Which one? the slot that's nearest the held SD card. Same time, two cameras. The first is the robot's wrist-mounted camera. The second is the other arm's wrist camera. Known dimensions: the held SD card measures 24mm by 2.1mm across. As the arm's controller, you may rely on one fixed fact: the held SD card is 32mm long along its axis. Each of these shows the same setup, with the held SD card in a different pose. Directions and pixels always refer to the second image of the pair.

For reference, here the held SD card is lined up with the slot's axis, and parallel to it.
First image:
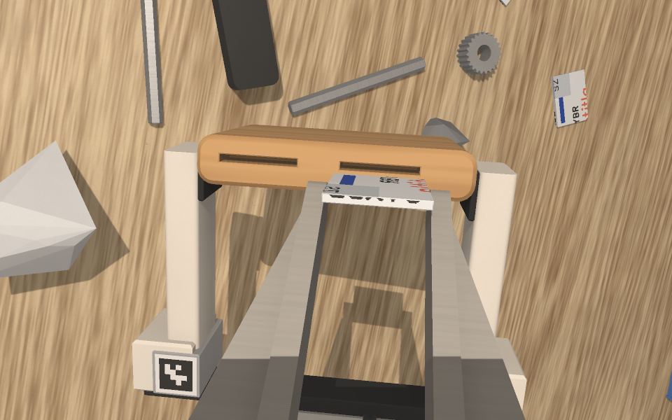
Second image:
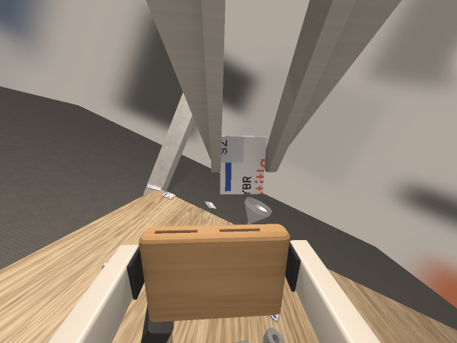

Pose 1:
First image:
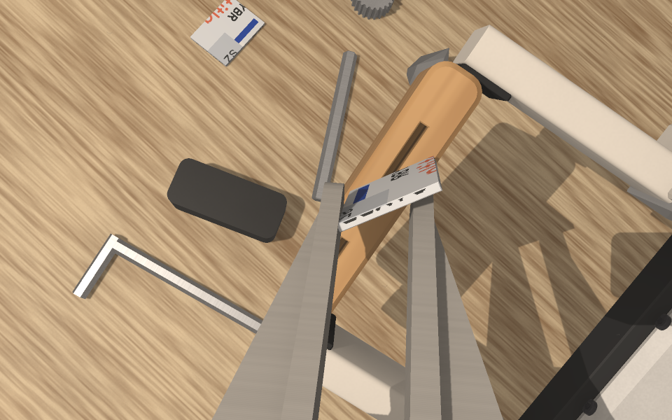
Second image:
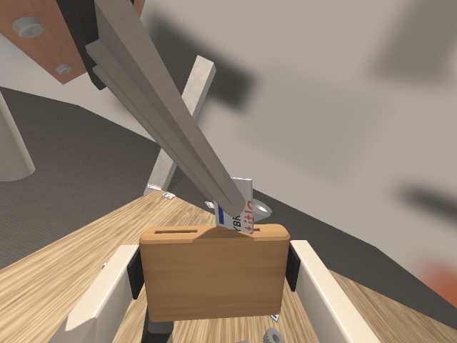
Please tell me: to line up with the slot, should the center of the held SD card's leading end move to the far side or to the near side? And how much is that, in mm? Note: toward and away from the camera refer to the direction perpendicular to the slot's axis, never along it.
Far side, 1.2 mm

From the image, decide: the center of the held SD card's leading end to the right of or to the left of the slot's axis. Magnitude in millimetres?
Left, 3.6 mm

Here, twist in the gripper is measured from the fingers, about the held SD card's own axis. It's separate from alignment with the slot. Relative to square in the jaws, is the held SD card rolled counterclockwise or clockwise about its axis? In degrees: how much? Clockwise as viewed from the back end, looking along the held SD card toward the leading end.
Counterclockwise, 28°

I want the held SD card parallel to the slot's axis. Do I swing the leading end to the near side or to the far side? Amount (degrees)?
Near side, 1°
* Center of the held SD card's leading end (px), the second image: (233,228)
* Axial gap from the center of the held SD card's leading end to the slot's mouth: 1.4 mm

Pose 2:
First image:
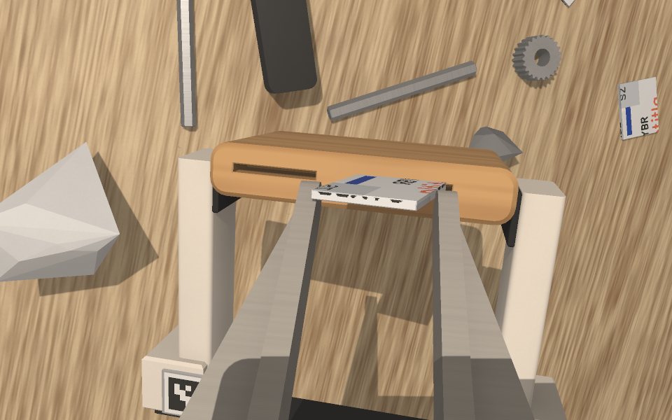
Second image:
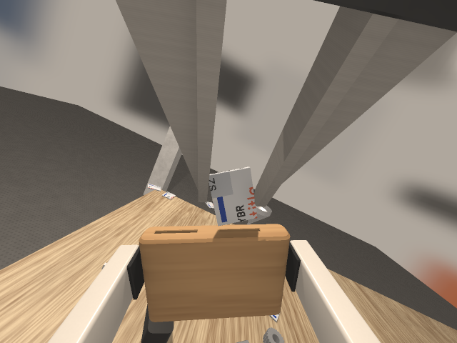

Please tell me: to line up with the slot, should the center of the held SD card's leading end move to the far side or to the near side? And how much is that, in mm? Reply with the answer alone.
Near side, 1.3 mm

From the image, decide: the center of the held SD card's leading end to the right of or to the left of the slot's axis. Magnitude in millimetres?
Left, 1.6 mm

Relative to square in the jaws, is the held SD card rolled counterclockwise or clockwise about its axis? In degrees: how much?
Counterclockwise, 1°

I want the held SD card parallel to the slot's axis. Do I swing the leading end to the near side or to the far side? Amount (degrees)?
Near side, 2°
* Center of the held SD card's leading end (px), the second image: (237,221)
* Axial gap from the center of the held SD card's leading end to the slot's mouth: 4.9 mm

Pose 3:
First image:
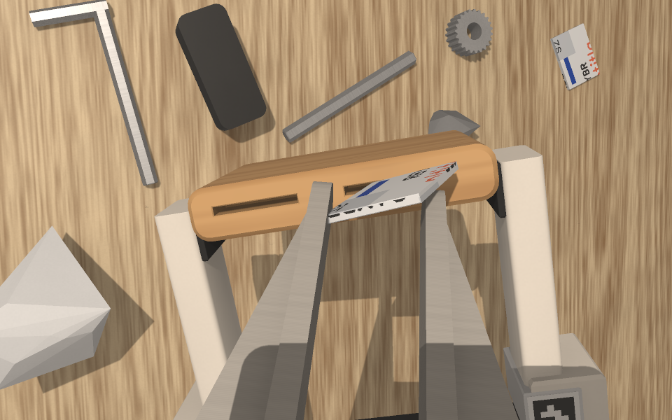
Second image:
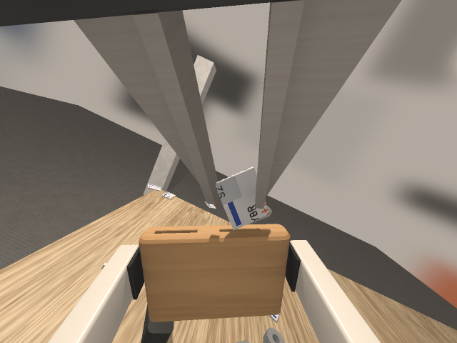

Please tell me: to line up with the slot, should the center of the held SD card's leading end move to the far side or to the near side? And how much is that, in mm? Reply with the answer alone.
Near side, 3.2 mm

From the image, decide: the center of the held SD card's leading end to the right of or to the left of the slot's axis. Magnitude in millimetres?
Right, 6.6 mm

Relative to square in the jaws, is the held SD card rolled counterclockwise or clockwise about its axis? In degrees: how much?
Counterclockwise, 23°

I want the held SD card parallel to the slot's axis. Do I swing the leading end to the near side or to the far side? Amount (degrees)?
Near side, 7°
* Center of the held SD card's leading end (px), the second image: (251,221)
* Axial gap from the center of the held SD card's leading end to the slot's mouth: 4.4 mm

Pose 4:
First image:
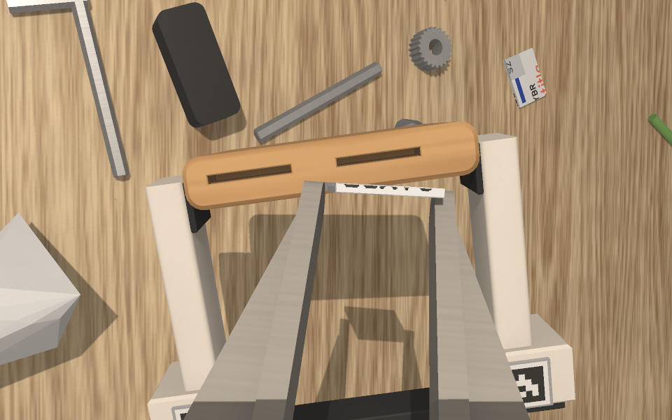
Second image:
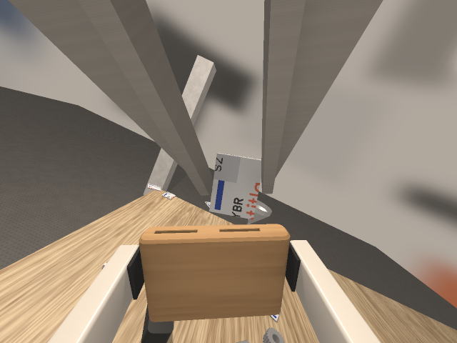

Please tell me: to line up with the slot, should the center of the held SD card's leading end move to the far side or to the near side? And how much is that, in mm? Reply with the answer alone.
Far side, 7.5 mm

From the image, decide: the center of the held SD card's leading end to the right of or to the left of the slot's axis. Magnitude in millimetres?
Left, 5.3 mm

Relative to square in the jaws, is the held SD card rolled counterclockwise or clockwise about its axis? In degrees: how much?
Counterclockwise, 1°

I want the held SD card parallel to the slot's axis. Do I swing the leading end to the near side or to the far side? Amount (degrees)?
Far side, 5°
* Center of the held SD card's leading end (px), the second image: (231,214)
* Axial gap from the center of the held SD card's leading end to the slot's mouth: 14.0 mm

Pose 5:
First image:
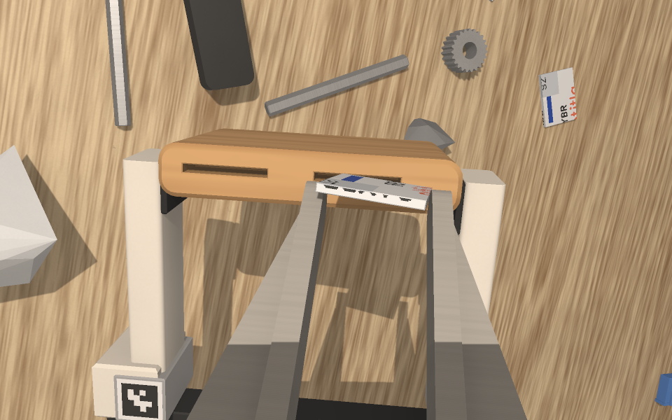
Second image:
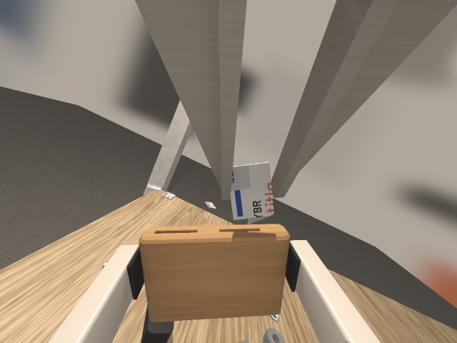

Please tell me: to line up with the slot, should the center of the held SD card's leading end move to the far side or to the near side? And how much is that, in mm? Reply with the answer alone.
Near side, 2.1 mm

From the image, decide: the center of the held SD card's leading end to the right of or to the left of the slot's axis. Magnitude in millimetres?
Right, 7.7 mm

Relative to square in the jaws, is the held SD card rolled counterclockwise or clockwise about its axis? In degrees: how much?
Clockwise, 5°

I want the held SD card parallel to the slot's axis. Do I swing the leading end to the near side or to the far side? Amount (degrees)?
Far side, 2°
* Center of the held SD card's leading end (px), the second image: (253,217)
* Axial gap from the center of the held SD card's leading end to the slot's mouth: 8.1 mm
